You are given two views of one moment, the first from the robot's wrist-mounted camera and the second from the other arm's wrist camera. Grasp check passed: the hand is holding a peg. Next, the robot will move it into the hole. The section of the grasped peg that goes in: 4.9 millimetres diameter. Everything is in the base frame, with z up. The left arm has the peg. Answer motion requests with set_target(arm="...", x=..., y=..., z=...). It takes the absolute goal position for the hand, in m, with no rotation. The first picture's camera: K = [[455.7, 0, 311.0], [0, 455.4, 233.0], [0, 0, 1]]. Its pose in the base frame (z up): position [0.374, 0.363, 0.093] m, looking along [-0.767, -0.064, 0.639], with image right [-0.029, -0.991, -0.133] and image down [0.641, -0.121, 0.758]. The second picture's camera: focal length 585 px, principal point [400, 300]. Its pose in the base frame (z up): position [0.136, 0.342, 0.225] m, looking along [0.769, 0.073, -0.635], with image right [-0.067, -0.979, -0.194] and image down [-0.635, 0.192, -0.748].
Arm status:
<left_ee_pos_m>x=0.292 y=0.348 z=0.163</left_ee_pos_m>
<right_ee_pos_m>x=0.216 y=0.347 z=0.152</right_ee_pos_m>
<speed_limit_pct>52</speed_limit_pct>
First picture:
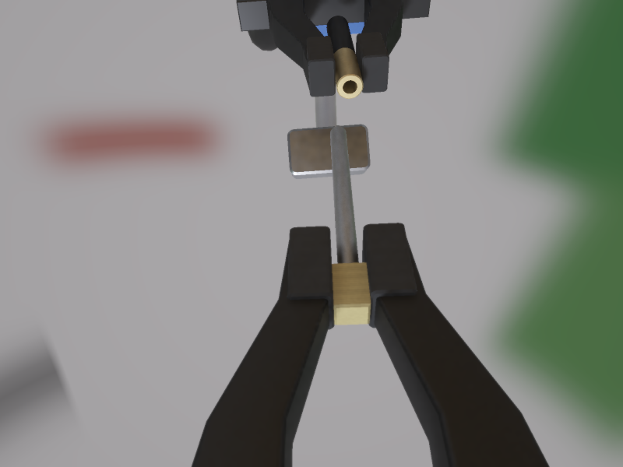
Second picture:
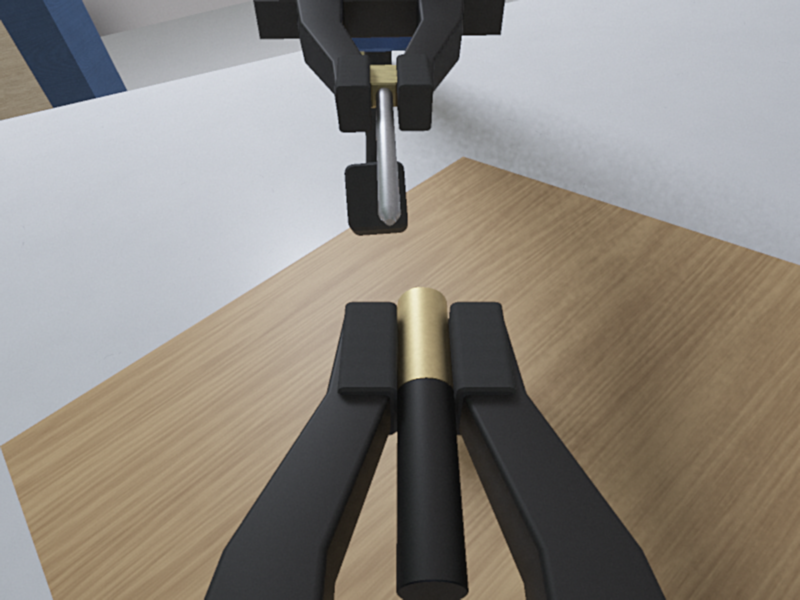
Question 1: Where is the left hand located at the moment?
x=0.292 y=0.348 z=0.163
